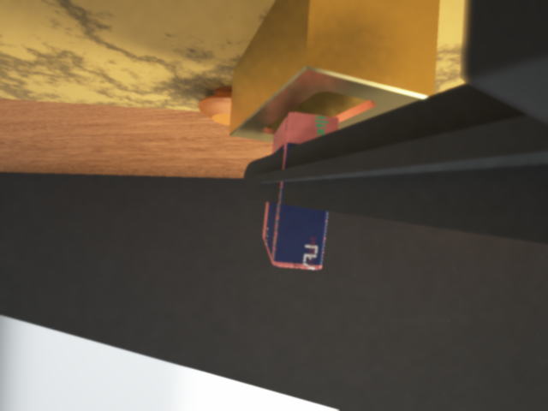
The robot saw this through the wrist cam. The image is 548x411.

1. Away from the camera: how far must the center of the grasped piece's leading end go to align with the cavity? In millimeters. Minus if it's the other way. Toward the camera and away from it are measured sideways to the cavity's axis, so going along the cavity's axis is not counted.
-1.3
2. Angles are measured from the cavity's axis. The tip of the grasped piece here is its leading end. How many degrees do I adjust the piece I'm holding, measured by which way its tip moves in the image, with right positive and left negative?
-3°
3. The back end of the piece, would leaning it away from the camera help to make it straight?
No
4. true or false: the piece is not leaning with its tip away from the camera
true
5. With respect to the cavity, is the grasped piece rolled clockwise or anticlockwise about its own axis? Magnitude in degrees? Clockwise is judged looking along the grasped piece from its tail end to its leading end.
Anticlockwise, 15°
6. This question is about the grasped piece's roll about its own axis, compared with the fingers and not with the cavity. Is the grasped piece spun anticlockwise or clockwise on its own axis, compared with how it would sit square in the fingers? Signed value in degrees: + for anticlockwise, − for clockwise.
25
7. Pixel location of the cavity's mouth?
[308, 120]
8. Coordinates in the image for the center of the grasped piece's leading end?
[300, 128]
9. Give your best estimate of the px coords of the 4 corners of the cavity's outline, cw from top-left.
[263, 131], [323, 92], [373, 104], [299, 137]
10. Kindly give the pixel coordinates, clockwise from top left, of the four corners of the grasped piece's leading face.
[289, 110], [340, 117], [306, 139], [273, 135]
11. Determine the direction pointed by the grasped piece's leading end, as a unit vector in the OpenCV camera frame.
[0.11, -0.99, -0.08]
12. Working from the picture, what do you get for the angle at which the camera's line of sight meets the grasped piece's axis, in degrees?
80°
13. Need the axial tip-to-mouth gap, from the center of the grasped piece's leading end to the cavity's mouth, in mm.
3.0 mm
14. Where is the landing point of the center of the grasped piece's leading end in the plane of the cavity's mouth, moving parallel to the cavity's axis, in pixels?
[300, 121]
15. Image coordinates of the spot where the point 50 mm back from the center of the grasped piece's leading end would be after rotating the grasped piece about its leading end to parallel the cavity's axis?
[292, 248]
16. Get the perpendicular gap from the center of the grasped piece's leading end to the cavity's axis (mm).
3.5 mm
